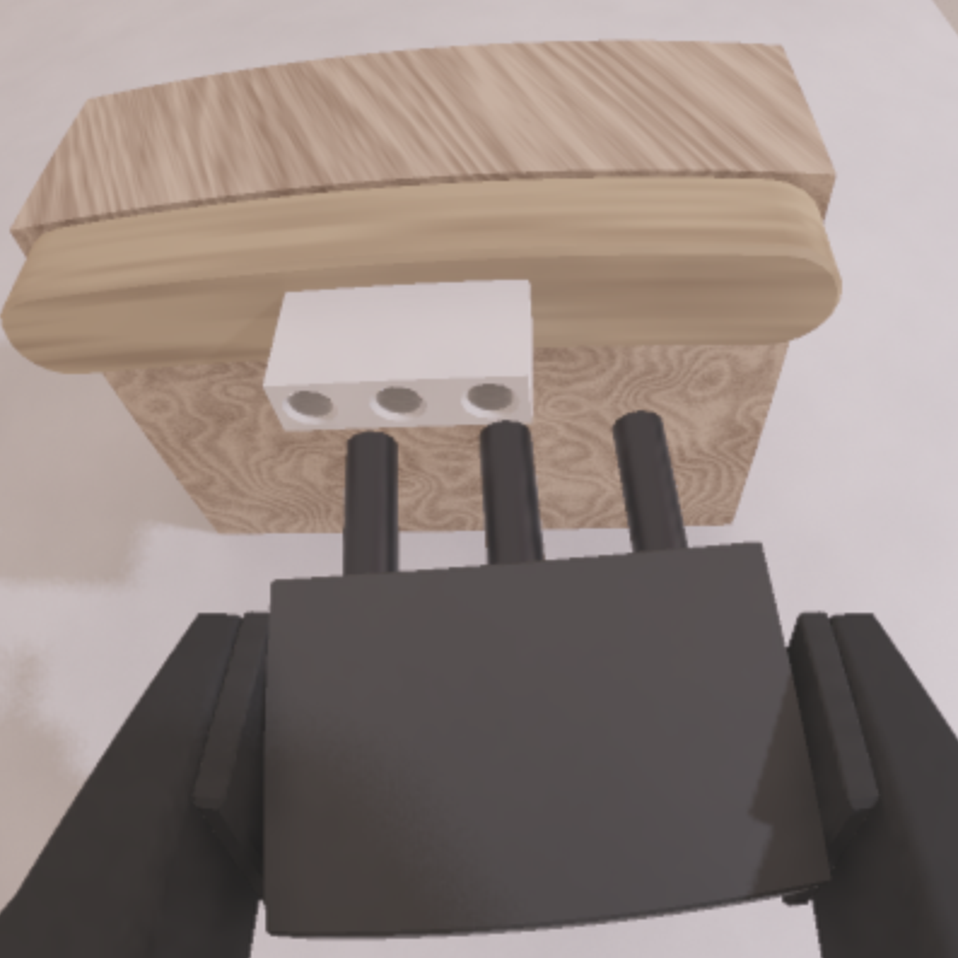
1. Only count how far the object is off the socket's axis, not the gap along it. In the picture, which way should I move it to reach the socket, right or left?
left
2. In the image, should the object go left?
Yes
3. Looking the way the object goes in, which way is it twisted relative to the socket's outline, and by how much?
Clockwise, 2°
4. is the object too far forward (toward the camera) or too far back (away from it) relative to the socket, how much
too far forward, 26.6 mm
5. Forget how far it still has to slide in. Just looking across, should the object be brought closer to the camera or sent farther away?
farther away
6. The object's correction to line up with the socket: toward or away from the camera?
Away
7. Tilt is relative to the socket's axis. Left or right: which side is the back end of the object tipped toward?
Right
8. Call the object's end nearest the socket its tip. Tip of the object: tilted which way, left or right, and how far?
5° to the left
